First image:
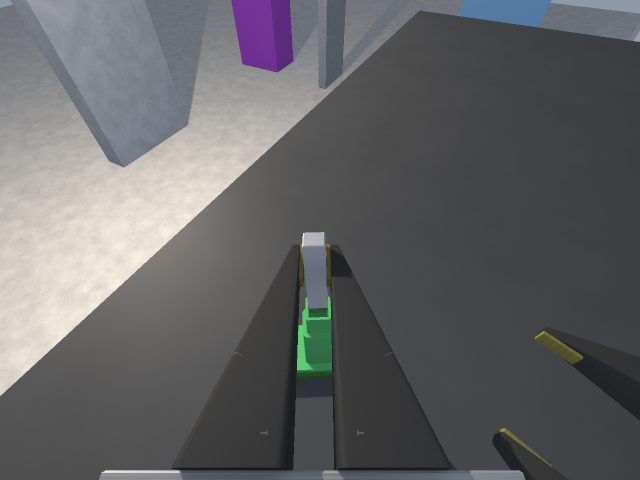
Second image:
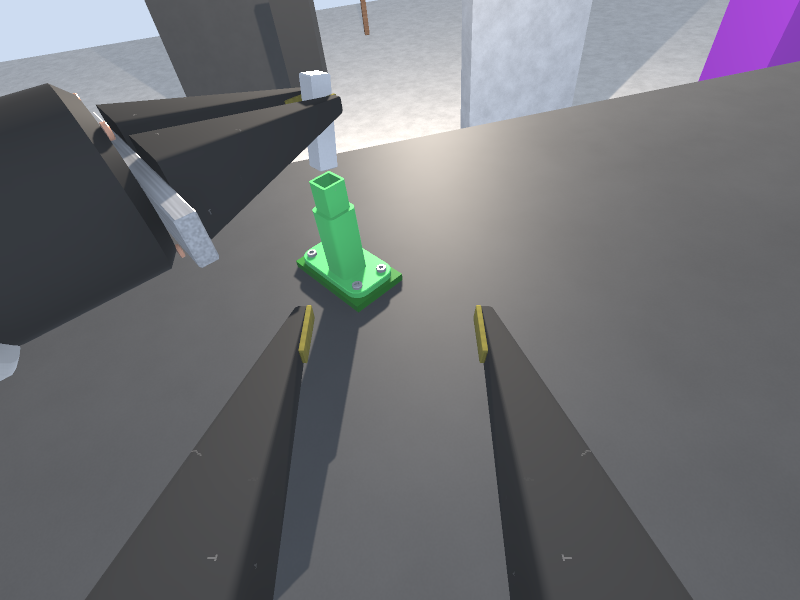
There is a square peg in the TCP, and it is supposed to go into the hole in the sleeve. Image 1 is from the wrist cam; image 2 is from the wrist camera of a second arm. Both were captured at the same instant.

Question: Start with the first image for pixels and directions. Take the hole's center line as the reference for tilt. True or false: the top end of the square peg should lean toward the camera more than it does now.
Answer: True
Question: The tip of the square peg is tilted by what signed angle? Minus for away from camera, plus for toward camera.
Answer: +10°
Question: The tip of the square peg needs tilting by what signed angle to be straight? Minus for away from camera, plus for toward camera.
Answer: -10°
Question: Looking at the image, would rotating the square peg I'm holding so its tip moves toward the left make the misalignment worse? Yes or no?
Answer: No
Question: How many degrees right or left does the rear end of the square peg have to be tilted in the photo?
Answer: 2° right.
